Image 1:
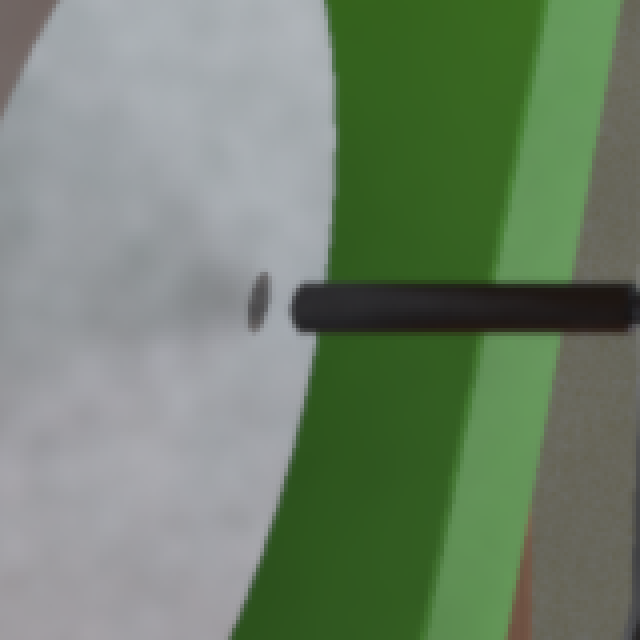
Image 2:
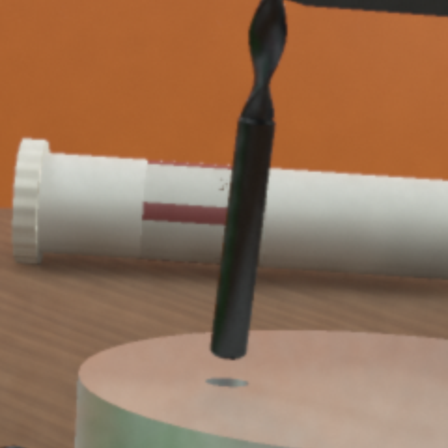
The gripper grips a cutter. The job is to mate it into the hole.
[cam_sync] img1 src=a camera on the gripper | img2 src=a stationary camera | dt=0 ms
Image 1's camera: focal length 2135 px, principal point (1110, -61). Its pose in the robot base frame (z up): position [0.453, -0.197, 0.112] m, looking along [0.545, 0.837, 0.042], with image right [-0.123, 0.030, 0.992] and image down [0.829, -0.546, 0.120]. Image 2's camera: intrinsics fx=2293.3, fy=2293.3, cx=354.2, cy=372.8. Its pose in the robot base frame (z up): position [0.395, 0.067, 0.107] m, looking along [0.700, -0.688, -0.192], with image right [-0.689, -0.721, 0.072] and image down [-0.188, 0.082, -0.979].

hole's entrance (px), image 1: (259, 302)
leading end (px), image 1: (298, 307)
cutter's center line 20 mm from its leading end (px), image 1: (574, 307)
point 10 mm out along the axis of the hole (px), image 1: (398, 317)
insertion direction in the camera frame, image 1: [-0.99, -0.12, -0.04]
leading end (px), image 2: (227, 355)
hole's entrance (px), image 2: (227, 382)
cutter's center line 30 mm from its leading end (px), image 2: (264, 62)
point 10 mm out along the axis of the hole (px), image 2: (233, 284)
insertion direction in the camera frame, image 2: [-0.07, 0.98, 0.19]
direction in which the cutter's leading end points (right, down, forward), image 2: [-0.13, 0.95, 0.30]
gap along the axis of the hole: 2.8 mm
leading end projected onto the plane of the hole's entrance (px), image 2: (225, 382)
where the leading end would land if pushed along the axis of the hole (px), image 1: (259, 303)
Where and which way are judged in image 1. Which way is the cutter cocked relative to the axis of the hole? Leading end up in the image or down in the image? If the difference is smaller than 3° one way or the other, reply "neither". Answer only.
down
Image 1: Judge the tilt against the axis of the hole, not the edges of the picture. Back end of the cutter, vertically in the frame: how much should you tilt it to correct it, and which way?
6°, down
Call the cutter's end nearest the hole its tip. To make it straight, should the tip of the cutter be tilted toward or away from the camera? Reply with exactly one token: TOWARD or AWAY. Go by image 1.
TOWARD
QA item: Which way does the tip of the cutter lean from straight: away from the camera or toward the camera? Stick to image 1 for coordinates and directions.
The tip leans 4° away from the camera.
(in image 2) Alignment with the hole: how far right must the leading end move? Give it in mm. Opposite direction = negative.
0.1
